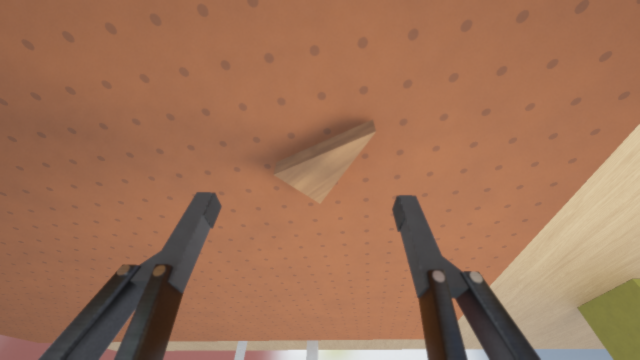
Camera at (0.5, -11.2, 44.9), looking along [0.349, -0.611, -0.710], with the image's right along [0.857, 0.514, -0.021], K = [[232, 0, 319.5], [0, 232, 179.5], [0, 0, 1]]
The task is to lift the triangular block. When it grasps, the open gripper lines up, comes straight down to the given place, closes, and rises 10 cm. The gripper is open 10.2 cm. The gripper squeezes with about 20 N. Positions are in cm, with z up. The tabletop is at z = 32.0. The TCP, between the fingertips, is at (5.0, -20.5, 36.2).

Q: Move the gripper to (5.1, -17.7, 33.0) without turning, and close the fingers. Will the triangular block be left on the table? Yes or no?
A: No
